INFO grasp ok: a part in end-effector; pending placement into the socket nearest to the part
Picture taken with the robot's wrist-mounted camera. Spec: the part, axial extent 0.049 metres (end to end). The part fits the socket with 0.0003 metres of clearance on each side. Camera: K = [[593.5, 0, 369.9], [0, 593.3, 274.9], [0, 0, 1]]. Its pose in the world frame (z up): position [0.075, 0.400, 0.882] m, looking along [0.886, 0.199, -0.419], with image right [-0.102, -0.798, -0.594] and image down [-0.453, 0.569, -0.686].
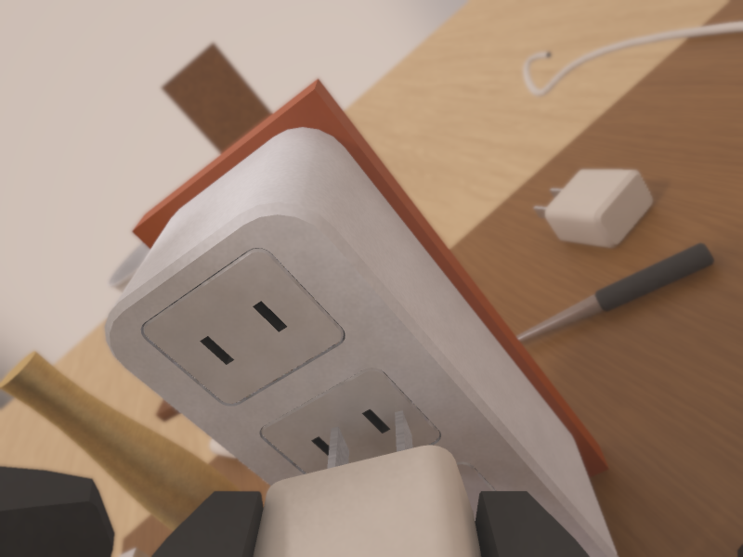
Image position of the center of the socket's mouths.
(350, 435)
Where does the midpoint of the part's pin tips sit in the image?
(371, 430)
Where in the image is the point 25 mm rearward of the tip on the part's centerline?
(370, 539)
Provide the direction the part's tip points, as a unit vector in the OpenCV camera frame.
[0.01, -0.44, 0.90]
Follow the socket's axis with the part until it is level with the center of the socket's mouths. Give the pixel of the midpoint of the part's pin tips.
(371, 422)
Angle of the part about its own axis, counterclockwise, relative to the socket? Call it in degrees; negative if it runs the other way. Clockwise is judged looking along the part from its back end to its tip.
-18
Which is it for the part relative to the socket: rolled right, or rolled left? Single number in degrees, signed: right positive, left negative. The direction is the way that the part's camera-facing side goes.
+18
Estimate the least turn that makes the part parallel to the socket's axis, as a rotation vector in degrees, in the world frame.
[-1, -5, -3]
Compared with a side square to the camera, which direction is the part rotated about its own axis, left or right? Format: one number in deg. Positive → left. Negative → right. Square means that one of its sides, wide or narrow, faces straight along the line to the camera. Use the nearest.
+18
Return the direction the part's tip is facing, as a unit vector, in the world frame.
[0.99, -0.07, -0.08]
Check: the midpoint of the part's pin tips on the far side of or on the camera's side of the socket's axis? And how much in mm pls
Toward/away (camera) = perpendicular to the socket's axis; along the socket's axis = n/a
camera's side, 3.7 mm
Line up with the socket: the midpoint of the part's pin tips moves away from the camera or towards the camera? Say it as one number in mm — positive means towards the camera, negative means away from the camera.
-3.7
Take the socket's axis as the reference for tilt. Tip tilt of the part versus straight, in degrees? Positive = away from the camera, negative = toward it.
+6°
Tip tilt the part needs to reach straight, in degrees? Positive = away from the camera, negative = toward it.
-6°
